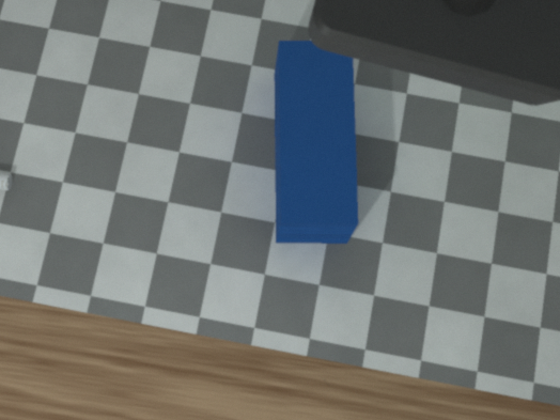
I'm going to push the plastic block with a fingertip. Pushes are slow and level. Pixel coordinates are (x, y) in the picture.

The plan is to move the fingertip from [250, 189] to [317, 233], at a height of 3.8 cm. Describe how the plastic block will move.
It slides, and turns counterclockwise by about 20° (seen from above).
